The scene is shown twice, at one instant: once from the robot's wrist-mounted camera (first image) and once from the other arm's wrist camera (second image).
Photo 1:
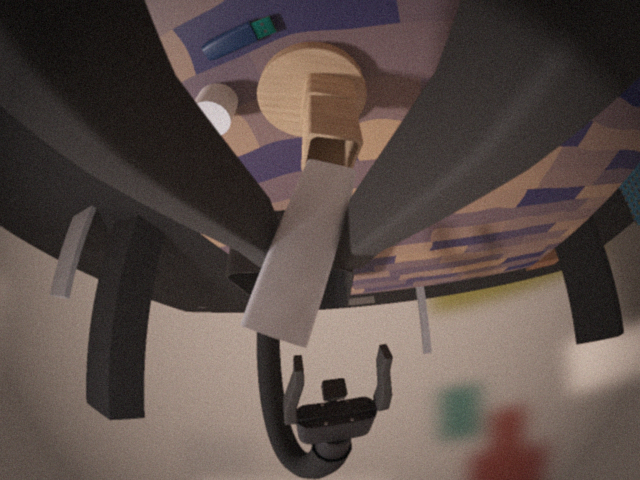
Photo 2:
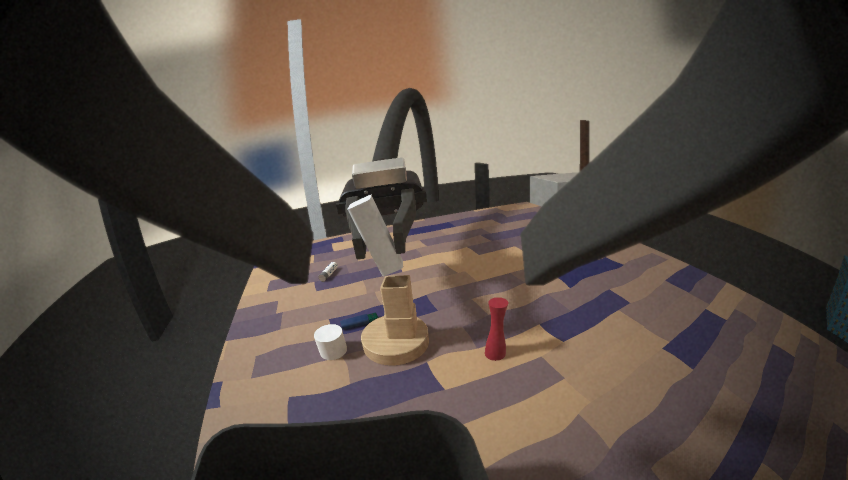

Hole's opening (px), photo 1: [330, 156]
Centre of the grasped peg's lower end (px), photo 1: [330, 179]
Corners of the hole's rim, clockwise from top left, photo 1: [311, 135], [360, 142], [347, 174], [304, 169]
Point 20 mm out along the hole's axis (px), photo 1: [333, 187]
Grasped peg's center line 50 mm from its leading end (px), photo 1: [294, 281]
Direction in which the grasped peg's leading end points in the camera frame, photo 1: [0.28, -0.86, 0.41]
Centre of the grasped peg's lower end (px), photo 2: [392, 267]
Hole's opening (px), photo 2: [395, 281]
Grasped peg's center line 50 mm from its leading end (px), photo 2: [370, 223]
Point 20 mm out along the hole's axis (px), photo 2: [393, 263]
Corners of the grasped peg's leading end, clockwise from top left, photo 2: [382, 266], [402, 258], [403, 268], [382, 277]
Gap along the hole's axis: 15.7 mm
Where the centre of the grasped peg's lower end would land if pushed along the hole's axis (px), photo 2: [394, 281]
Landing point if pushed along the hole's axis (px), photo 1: [328, 156]

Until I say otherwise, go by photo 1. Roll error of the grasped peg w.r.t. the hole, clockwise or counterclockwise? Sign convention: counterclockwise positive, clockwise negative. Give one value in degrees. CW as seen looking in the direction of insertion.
10

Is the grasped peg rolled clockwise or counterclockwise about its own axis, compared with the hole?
Counterclockwise

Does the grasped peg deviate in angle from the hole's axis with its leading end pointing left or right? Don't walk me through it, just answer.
Right
